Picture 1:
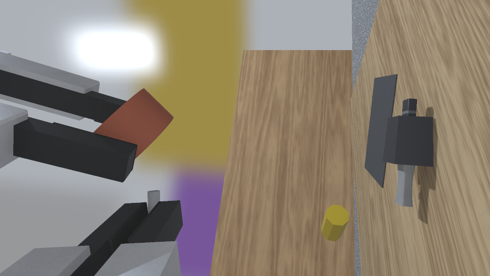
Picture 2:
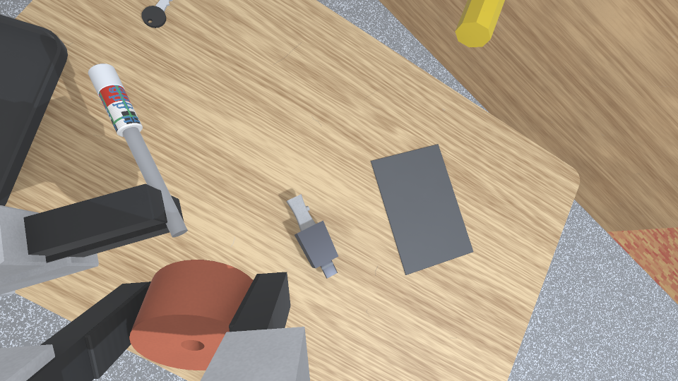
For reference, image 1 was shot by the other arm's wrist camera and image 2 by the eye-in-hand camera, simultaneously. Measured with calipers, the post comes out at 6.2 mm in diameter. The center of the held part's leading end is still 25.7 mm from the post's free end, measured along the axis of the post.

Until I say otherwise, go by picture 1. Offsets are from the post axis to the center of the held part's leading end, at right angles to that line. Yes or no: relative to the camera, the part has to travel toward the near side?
Yes
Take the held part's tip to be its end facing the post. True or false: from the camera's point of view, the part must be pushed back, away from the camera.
False
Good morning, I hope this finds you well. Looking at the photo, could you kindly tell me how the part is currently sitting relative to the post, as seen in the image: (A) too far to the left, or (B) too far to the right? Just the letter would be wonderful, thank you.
A
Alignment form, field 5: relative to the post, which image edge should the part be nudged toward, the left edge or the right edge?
Right edge
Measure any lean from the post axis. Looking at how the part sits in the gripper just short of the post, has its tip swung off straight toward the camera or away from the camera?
Its tip has swung 9° away from the camera.
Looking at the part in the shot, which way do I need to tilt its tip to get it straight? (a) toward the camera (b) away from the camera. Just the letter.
a
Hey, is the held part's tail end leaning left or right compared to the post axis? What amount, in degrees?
left, 45 degrees
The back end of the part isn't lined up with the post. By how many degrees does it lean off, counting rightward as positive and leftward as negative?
-45°
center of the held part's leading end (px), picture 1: (147, 142)
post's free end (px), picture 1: (153, 191)
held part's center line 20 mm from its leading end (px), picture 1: (117, 115)
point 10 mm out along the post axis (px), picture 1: (153, 172)
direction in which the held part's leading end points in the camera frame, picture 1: [0.65, 0.69, 0.32]
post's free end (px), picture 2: (180, 233)
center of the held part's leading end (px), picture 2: (207, 291)
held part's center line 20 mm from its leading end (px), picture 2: (193, 342)
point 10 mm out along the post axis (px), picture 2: (190, 255)
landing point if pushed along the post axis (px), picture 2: (178, 232)
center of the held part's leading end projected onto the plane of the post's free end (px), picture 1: (148, 191)
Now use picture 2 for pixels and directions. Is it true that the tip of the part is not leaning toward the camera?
Yes
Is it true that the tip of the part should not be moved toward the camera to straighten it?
No
